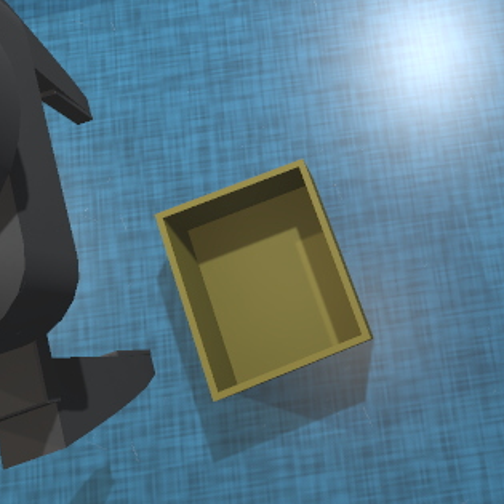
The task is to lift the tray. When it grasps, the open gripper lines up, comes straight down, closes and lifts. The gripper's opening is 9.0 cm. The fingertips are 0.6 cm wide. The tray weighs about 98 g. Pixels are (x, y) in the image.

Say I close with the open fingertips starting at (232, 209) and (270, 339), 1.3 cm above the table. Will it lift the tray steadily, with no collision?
No.
